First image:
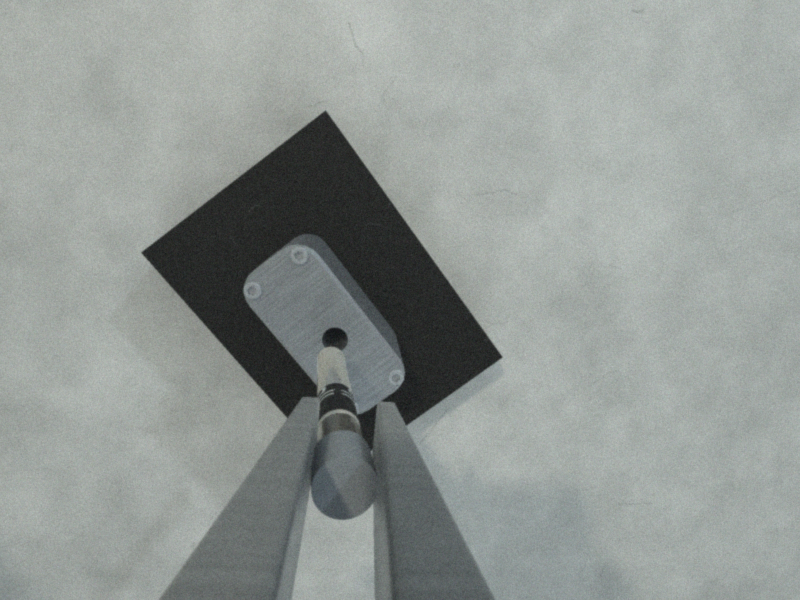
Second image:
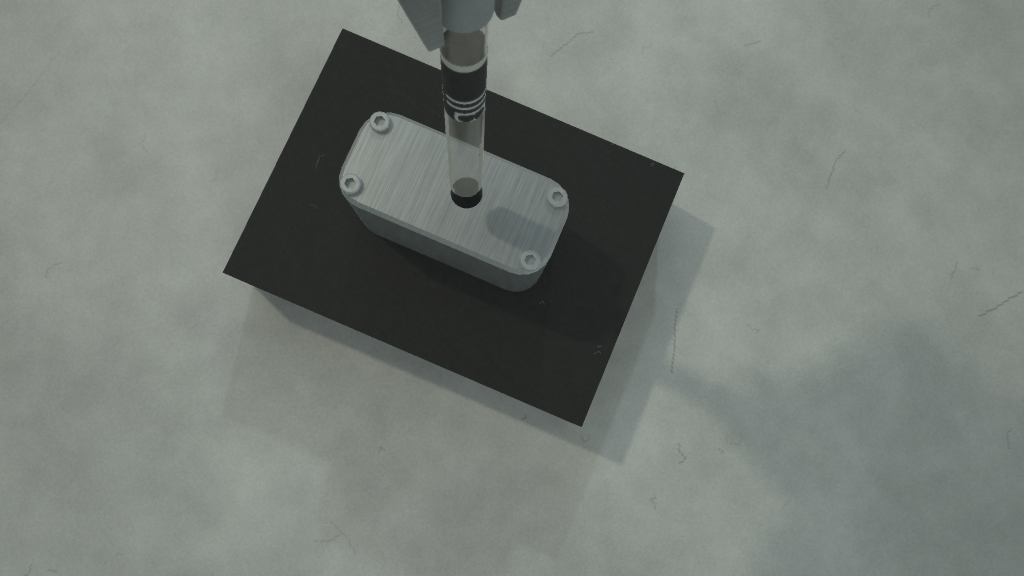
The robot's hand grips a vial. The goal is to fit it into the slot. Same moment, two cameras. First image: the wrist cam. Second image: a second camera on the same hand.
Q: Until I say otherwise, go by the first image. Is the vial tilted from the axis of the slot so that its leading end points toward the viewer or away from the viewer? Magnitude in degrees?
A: away, 7°
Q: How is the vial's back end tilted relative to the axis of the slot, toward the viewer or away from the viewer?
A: toward
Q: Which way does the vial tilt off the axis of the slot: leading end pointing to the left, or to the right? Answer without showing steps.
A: left
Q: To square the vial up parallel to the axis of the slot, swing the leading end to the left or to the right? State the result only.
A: right
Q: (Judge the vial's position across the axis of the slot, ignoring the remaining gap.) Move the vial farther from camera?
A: No
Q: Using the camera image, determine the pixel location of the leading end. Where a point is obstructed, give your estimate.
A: [330, 359]
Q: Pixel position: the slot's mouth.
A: [335, 339]
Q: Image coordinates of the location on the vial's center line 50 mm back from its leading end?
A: [335, 405]
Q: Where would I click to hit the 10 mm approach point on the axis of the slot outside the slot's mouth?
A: [333, 348]
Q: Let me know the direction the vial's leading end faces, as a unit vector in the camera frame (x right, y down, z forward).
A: [-0.16, -0.12, 0.98]
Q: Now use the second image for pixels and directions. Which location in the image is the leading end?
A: [465, 183]
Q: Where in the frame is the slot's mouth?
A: [466, 192]
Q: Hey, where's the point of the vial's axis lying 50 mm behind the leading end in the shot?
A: [464, 94]
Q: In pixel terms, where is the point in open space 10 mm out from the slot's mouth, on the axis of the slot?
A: [466, 184]
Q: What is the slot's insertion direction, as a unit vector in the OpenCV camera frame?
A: [-0.04, 0.13, 0.99]
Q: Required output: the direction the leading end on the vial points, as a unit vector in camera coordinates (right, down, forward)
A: [-0.05, 0.26, 0.96]
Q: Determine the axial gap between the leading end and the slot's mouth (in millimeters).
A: 17.7 mm
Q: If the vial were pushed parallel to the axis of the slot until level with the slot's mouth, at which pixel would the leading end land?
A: [467, 198]
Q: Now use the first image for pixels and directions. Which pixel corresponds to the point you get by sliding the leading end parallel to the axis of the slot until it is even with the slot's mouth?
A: [333, 343]
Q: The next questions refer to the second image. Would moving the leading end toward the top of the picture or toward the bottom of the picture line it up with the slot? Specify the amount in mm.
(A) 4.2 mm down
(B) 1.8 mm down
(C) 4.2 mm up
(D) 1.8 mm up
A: D
